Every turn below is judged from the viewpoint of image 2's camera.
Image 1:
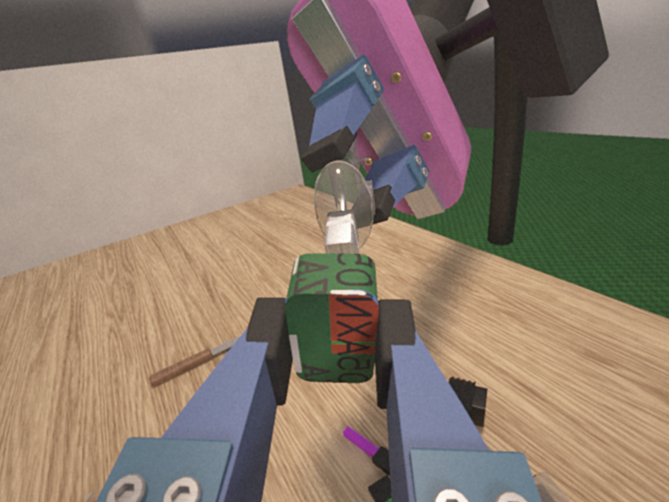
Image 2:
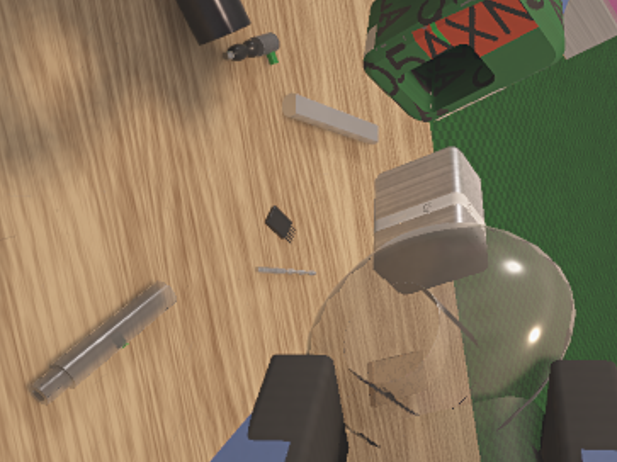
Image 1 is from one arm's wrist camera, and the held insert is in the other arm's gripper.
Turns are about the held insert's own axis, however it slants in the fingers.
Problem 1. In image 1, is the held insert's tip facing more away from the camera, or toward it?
Toward
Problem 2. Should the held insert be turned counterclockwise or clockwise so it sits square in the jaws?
Clockwise
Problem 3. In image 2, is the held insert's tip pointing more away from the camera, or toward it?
Away
